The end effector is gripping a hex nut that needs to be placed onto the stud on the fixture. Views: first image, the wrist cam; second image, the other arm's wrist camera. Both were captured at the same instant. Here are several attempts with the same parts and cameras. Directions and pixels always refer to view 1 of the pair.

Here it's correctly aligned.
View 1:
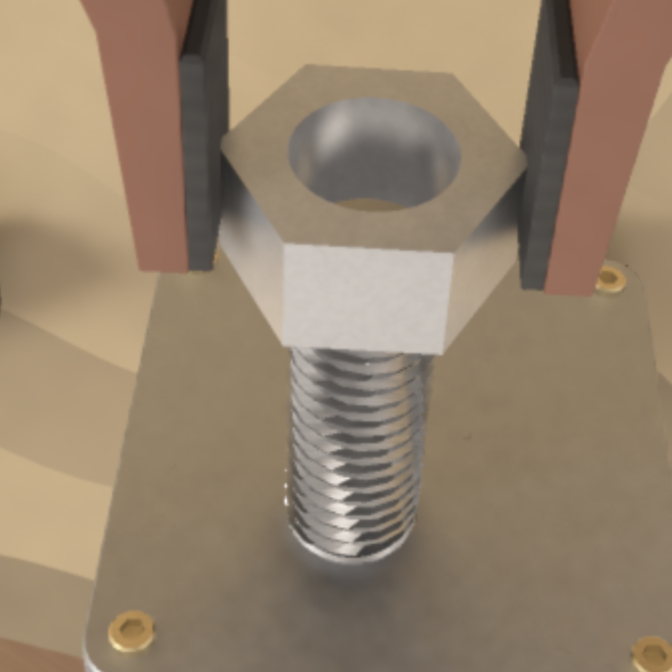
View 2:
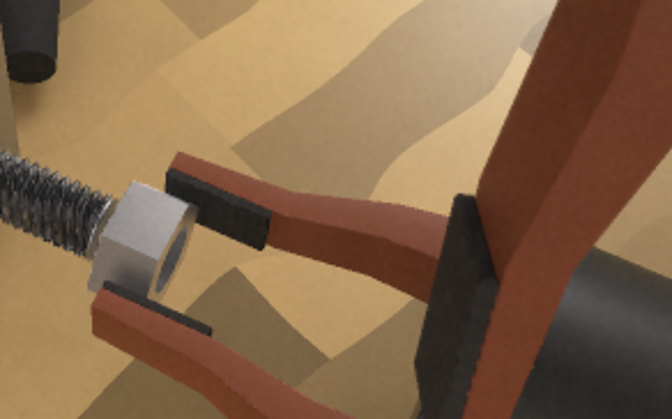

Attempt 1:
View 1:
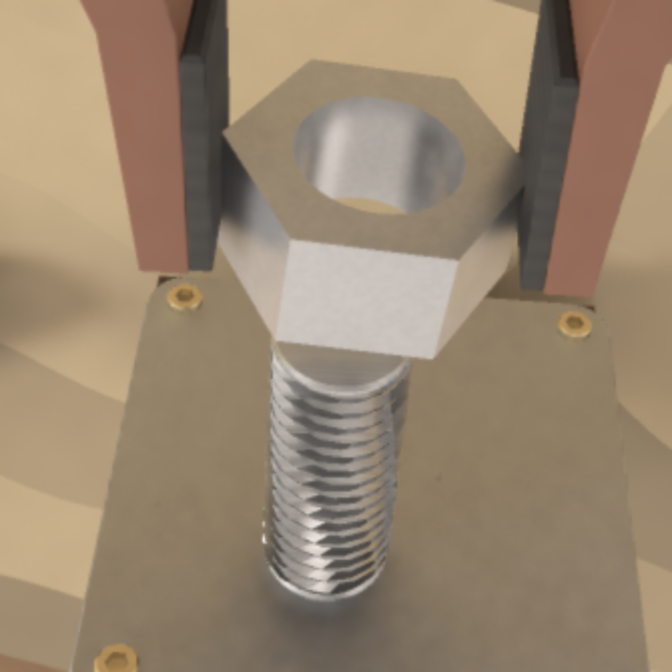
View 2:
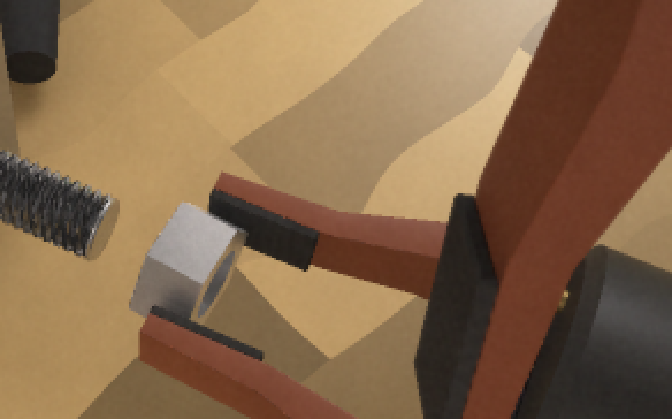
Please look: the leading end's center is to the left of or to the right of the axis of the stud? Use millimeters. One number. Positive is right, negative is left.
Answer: 1.0
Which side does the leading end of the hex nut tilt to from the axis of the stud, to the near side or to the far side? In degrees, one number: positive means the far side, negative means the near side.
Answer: 0.1
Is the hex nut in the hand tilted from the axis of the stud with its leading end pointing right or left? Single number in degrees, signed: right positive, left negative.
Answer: -4.3
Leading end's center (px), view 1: (360, 253)
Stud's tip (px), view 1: (343, 333)
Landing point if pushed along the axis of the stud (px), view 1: (351, 349)

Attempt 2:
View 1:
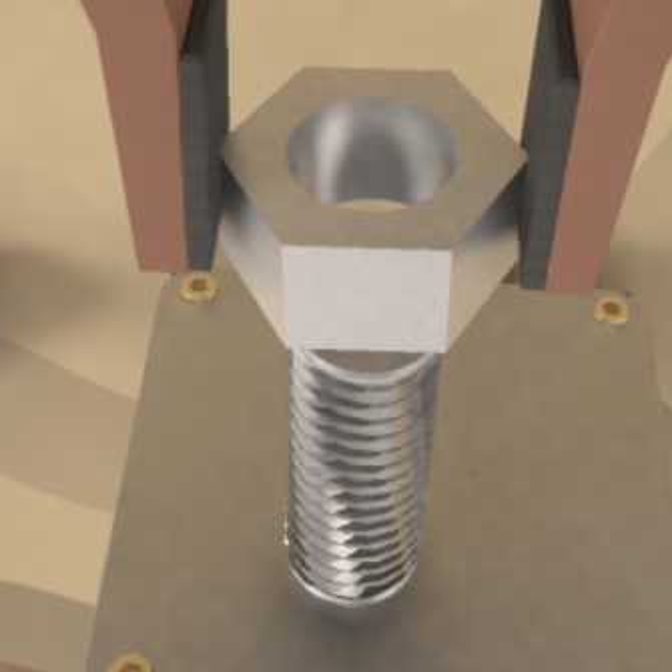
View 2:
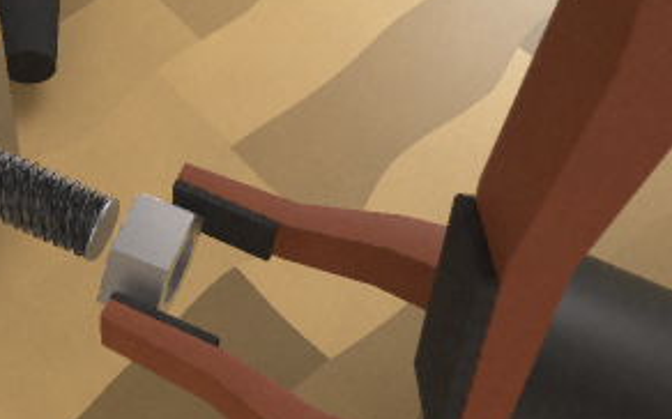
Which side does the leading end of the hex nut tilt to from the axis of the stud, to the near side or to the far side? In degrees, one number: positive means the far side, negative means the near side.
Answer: 0.0
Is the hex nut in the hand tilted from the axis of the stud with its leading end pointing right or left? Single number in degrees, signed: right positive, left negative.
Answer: 2.3
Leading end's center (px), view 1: (371, 254)
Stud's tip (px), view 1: (368, 317)
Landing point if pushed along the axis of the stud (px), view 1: (368, 286)

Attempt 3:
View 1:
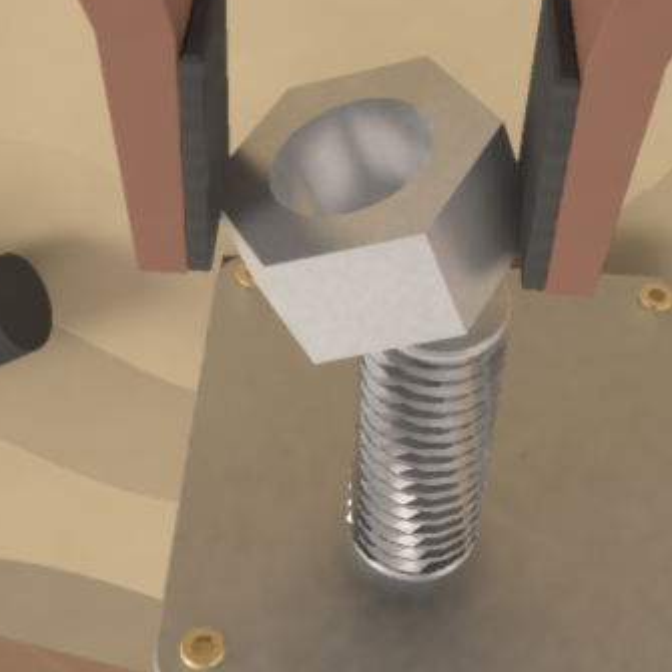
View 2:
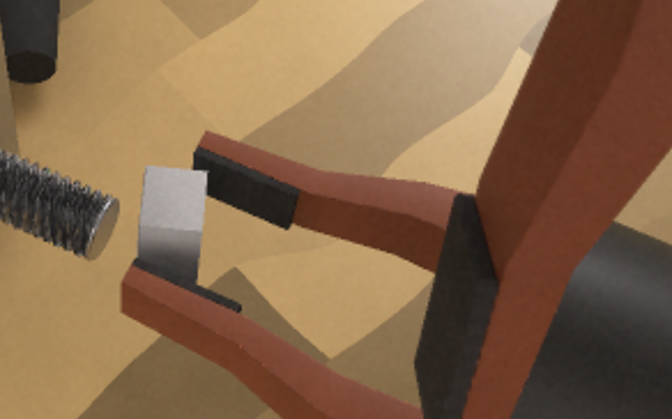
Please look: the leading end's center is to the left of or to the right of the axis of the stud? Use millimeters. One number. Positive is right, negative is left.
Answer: -4.9
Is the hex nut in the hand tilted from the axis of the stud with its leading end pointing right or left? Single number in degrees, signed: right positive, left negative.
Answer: 20.6
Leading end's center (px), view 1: (393, 254)
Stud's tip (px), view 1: (438, 298)
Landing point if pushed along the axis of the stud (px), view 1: (390, 298)

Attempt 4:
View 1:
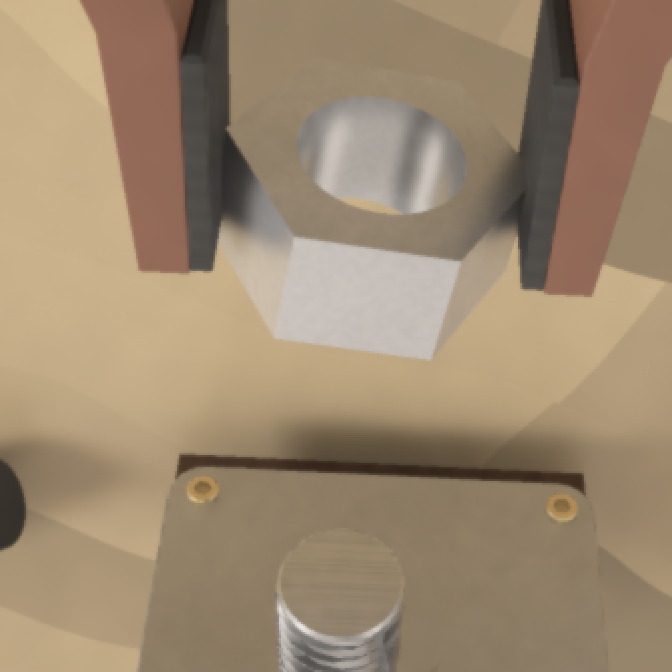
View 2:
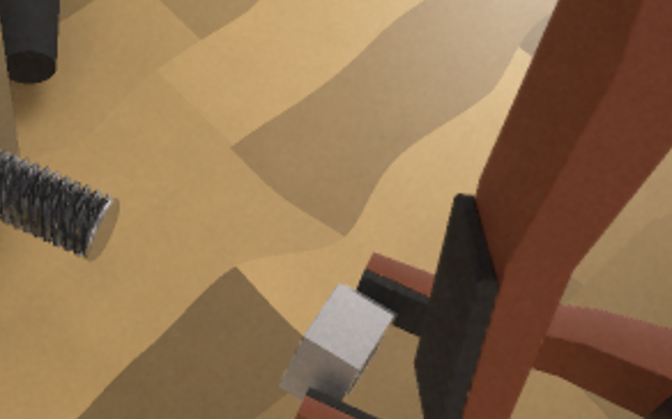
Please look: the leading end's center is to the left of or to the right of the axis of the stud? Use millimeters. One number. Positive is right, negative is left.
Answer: 0.2
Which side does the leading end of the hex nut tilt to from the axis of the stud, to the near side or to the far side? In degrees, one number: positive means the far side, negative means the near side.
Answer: -0.5
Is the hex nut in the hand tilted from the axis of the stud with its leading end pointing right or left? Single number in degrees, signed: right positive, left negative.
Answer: -7.6
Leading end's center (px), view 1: (358, 253)
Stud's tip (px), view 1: (340, 581)
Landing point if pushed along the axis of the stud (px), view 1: (344, 546)

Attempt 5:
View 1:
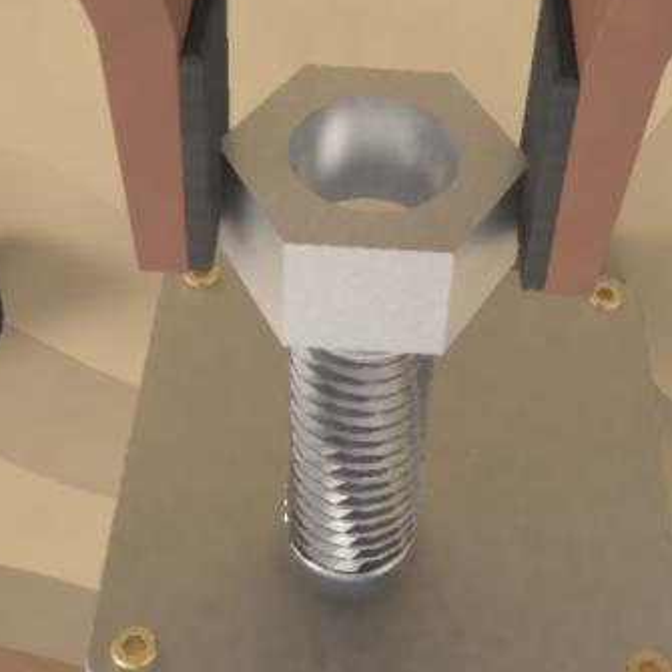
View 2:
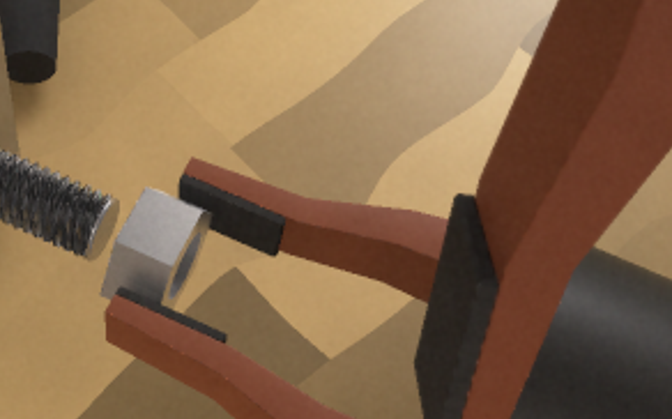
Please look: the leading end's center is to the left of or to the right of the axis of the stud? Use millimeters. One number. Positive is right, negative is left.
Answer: 0.0
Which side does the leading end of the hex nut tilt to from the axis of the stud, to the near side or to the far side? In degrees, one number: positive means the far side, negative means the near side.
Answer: 0.0
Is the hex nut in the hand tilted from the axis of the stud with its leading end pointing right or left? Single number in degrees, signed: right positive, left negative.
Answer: -0.1
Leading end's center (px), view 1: (367, 254)
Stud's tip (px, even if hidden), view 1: (365, 296)
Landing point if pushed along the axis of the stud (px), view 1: (365, 296)
